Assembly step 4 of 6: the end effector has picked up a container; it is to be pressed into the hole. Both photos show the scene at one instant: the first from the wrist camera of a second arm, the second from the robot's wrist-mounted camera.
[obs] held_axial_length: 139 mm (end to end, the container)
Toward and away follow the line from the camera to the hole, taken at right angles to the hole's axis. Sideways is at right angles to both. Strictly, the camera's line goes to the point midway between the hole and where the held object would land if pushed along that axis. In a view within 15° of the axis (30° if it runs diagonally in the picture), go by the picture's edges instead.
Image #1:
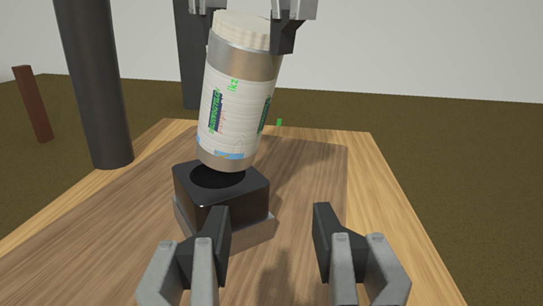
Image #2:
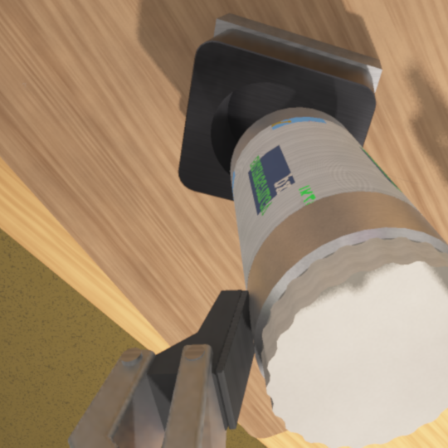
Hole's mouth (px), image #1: (218, 173)
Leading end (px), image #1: (225, 153)
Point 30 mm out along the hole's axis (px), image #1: (216, 151)
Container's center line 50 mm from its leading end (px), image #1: (233, 114)
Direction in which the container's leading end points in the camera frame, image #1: [-0.25, 0.78, 0.57]
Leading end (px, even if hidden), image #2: (296, 169)
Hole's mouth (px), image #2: (269, 140)
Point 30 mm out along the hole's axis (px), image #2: (260, 160)
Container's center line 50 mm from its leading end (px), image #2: (316, 212)
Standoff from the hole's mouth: 34.7 mm
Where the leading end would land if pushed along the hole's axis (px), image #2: (302, 145)
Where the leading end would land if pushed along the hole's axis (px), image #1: (226, 180)
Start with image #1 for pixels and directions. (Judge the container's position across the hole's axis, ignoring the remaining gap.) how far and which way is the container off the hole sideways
9.5 mm right
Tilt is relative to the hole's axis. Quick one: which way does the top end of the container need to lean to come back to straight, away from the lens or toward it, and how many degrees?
Away from the lens, 12°
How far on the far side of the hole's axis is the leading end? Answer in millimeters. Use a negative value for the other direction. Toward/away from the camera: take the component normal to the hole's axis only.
-16.4
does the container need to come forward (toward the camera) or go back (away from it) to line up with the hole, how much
back, 16.4 mm
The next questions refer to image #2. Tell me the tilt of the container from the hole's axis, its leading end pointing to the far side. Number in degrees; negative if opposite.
+7
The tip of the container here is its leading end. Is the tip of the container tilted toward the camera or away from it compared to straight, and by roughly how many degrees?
Away from the camera, 7°
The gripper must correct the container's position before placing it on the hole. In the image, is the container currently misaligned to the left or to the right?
To the right
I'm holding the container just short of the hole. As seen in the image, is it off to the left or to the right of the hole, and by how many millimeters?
To the right, 18.5 mm
